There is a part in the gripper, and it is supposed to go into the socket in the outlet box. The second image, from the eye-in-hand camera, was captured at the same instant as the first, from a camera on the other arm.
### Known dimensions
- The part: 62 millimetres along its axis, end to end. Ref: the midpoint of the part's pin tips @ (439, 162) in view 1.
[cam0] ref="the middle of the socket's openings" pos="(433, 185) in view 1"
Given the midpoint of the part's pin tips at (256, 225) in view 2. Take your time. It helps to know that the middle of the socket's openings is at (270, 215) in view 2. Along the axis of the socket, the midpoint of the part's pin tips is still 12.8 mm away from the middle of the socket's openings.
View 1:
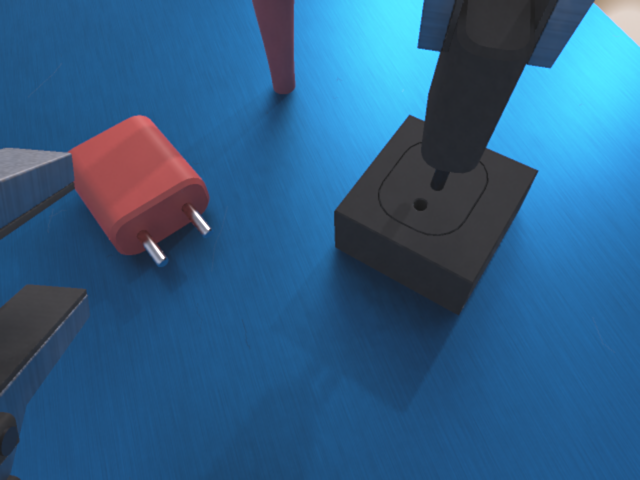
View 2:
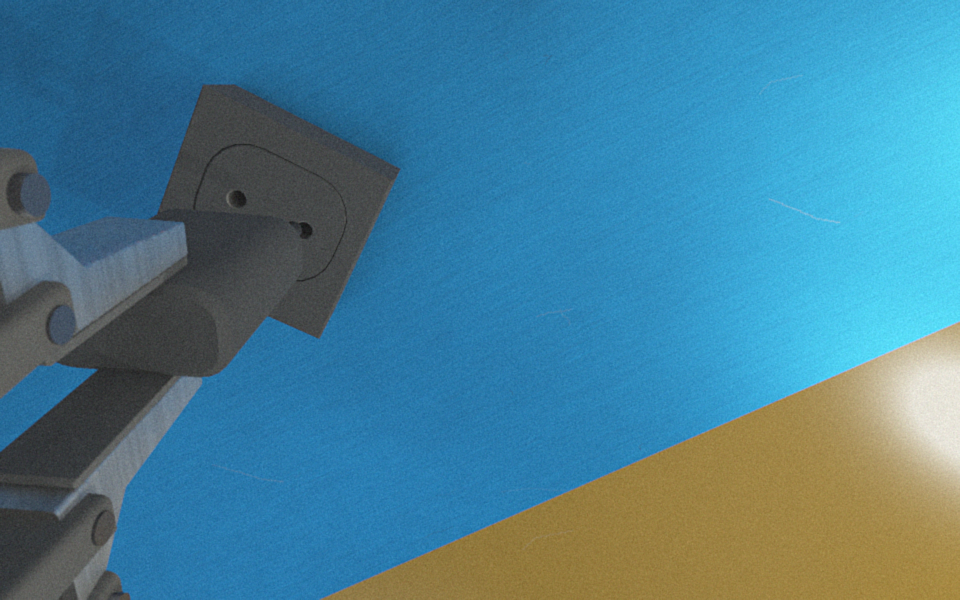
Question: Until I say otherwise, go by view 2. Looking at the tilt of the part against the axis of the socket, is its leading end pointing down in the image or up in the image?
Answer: Up
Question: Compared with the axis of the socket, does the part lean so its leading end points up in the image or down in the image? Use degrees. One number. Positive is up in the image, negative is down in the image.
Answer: +4
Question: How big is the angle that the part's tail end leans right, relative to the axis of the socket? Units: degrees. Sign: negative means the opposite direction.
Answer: -4
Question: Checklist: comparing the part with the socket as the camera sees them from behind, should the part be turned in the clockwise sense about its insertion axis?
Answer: Yes
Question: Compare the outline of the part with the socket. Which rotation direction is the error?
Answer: Counterclockwise
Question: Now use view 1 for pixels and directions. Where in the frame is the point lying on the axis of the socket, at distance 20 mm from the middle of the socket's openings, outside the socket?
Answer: (442, 147)
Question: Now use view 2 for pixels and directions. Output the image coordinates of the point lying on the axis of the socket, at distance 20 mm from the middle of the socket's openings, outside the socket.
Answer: (247, 231)
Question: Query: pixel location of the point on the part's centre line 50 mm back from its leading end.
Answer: (159, 303)
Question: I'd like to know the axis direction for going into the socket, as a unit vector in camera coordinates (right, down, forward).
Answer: [-0.03, -0.34, 0.94]
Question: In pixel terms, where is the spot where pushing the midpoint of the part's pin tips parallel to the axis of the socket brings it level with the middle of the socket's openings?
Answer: (270, 215)
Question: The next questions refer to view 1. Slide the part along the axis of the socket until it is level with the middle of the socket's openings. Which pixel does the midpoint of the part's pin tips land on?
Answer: (433, 185)
